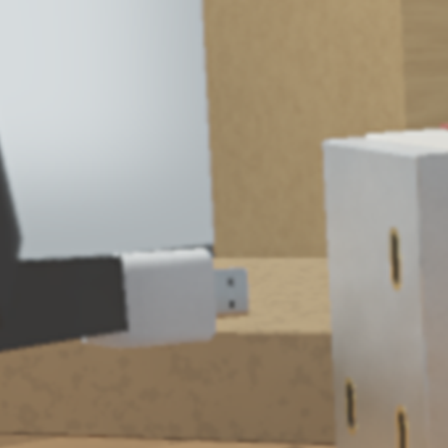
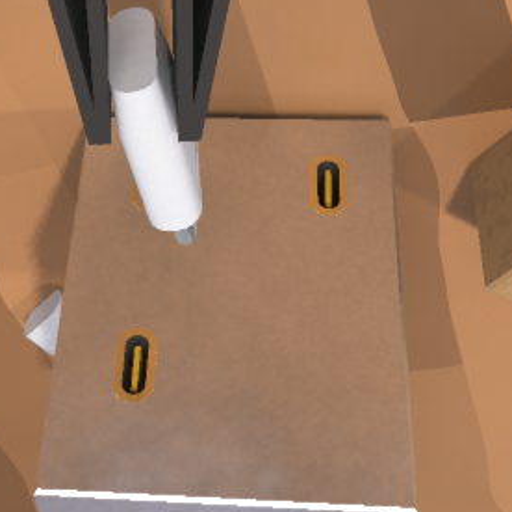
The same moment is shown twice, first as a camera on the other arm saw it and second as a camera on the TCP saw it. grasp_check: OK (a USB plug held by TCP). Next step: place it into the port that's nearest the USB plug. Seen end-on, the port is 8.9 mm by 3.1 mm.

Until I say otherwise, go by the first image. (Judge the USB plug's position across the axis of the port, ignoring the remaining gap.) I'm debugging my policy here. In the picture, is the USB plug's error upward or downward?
Downward

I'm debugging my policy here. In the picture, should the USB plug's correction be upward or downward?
Upward

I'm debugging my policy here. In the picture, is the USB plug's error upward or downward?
Downward

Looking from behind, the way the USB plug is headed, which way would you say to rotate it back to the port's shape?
Clockwise.

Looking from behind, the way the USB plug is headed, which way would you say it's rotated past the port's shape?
Counterclockwise.

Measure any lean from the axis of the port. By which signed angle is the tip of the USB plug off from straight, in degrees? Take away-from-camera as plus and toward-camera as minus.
+9°

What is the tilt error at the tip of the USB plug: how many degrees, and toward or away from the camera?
9° away from the camera

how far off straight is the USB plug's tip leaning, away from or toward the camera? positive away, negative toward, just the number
+9°

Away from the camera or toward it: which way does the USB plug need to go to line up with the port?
toward

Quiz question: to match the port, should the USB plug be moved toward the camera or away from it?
Toward it
